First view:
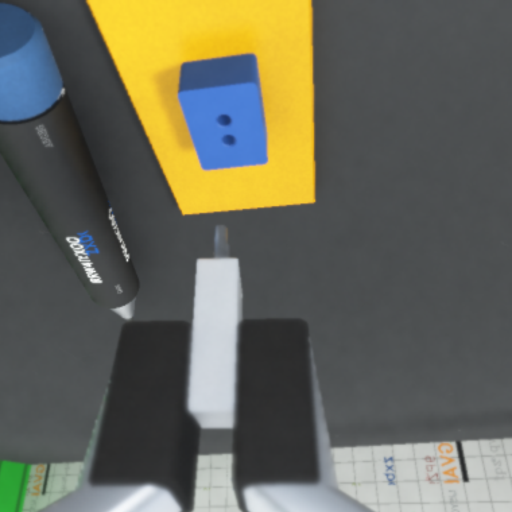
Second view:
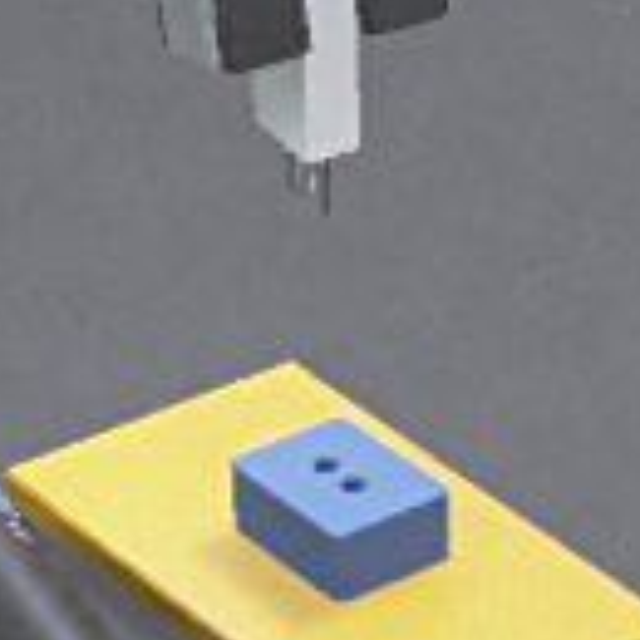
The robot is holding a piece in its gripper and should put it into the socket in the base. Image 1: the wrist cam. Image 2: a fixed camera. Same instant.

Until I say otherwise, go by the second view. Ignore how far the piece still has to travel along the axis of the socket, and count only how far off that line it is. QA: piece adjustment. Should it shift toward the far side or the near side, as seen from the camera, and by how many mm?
Near side, 4.7 mm
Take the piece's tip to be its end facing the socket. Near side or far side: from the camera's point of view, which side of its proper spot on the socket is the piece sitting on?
Far side
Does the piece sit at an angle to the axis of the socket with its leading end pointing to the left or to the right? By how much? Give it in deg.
0 degrees
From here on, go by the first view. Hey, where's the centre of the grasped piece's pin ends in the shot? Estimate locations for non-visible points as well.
(222, 237)
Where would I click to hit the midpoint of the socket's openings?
(226, 131)
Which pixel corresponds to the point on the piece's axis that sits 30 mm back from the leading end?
(216, 415)
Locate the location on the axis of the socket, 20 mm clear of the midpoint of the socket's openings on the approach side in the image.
(223, 207)
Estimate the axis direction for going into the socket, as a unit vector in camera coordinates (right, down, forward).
[0.00, -0.91, 0.42]
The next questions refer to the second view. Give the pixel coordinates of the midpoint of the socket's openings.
(339, 474)
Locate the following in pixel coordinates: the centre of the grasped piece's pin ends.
(310, 200)
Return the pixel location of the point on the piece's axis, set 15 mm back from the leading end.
(305, 71)
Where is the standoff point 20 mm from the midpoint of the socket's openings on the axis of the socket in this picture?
(332, 311)
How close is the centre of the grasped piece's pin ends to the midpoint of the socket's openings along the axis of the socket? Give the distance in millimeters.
30.6 mm
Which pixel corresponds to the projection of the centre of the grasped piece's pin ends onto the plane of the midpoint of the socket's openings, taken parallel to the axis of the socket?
(320, 452)
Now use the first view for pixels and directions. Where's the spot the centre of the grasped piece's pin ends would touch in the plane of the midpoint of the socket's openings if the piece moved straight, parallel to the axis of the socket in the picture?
(226, 110)
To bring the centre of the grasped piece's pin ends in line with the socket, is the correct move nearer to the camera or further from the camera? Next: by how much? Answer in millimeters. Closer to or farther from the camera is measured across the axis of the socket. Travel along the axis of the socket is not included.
Further, 5.1 mm
